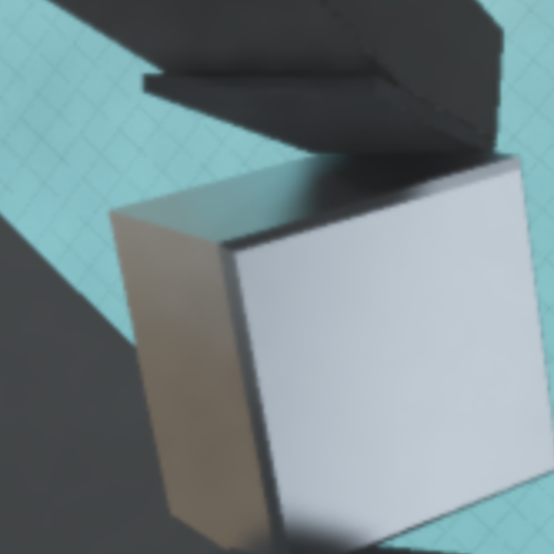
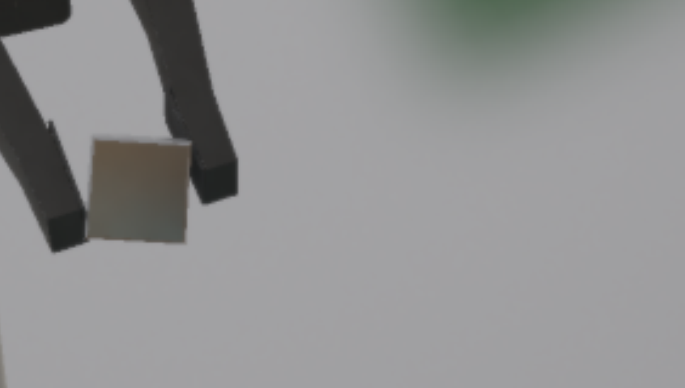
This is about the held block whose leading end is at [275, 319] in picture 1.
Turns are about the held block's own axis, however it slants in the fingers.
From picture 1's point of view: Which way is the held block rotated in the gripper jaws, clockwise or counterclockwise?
counterclockwise

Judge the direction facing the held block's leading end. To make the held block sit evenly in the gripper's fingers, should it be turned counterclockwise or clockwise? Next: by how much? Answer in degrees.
20° counterclockwise

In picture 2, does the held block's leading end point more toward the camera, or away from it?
toward

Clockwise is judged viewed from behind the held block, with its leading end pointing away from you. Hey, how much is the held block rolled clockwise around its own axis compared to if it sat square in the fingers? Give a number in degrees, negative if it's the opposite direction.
-20
